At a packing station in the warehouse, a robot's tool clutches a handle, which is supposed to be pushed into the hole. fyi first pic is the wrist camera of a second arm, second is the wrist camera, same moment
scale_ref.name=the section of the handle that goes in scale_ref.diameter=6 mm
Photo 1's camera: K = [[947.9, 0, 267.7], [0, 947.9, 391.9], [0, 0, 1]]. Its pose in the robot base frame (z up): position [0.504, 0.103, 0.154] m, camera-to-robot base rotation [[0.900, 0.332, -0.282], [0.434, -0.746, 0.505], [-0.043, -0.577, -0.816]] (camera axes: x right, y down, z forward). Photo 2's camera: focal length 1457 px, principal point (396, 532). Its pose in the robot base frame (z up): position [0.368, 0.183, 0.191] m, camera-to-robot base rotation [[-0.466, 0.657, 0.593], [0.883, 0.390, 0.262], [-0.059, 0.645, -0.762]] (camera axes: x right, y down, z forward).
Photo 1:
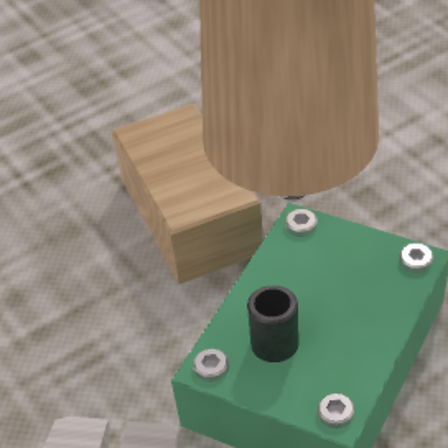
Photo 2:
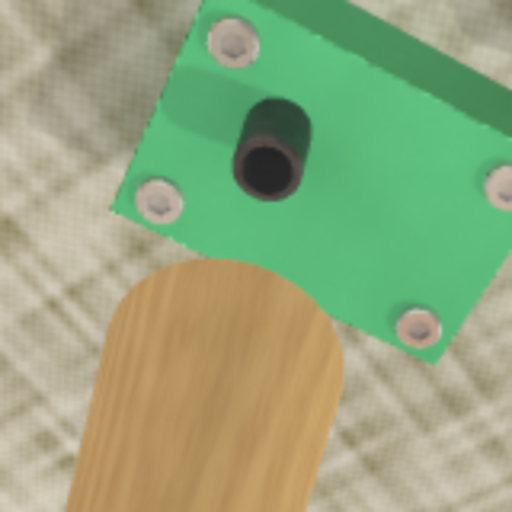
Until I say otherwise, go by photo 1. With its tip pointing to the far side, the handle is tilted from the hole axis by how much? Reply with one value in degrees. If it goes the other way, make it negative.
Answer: 0.0
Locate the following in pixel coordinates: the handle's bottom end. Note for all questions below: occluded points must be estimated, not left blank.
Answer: (292, 189)
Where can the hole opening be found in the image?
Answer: (272, 302)
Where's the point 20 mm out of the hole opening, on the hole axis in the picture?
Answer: (267, 220)
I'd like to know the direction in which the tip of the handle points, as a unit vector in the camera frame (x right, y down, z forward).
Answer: [0.04, 0.58, 0.82]
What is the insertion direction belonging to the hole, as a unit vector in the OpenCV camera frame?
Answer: [0.04, 0.58, 0.82]
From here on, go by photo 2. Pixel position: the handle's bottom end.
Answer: (239, 311)
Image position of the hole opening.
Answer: (266, 170)
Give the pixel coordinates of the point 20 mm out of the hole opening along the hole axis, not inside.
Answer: (244, 251)
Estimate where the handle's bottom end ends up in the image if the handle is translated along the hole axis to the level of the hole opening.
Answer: (268, 201)
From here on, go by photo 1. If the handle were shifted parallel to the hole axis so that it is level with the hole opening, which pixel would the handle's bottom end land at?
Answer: (295, 301)
